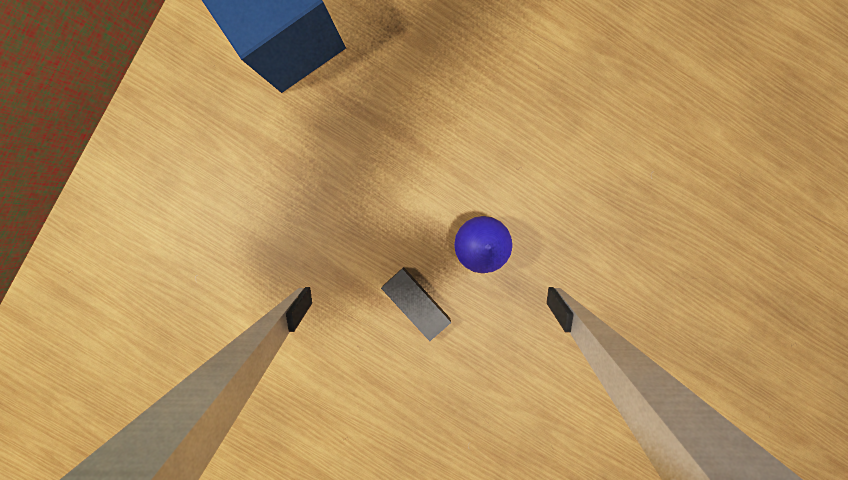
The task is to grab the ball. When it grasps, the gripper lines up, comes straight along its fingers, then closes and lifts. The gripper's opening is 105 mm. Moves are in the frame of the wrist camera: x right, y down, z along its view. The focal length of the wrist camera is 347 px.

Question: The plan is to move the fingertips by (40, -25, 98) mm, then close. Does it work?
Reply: Yes.

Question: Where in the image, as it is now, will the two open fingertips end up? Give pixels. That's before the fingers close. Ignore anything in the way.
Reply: (409, 239) and (554, 239)
